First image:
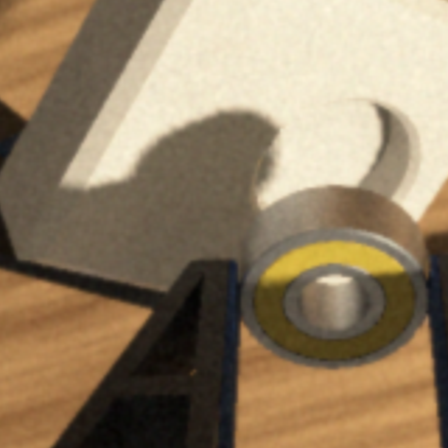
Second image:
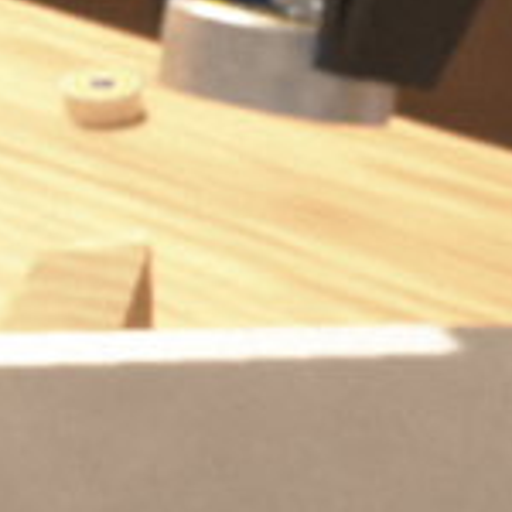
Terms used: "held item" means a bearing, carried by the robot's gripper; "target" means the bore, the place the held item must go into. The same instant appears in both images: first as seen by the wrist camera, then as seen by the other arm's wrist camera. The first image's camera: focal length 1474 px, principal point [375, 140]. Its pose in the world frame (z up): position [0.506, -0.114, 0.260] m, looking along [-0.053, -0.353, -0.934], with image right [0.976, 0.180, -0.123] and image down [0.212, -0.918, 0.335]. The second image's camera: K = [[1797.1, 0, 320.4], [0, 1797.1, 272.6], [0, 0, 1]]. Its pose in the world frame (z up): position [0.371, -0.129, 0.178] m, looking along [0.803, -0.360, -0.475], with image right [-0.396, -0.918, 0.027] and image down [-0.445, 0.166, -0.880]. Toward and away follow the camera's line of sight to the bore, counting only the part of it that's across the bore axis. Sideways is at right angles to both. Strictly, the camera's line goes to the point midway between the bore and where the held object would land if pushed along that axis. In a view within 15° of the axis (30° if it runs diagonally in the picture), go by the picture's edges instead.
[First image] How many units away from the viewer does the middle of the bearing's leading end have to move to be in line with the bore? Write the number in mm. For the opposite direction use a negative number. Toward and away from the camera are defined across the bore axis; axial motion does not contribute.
9
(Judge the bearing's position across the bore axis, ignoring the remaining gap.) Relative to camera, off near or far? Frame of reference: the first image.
Near
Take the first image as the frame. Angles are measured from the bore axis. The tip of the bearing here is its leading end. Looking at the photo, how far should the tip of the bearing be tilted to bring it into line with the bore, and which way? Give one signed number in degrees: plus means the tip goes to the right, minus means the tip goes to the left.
-19°
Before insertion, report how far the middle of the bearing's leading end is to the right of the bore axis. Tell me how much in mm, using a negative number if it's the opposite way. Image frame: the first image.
-5
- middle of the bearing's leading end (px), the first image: [333, 257]
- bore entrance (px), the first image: [337, 175]
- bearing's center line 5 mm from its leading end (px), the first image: [334, 290]
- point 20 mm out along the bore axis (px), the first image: [405, 280]
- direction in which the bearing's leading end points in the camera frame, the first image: [-0.04, -0.60, 0.80]
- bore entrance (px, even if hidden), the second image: [281, 352]
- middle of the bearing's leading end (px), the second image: [272, 103]
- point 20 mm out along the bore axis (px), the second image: [275, 124]
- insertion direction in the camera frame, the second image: [0.03, 0.99, -0.10]
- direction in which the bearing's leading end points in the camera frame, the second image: [-0.19, 0.96, 0.19]
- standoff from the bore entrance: 20 mm
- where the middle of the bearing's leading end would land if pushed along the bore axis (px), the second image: [278, 345]
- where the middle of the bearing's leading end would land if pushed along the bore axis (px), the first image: [269, 151]
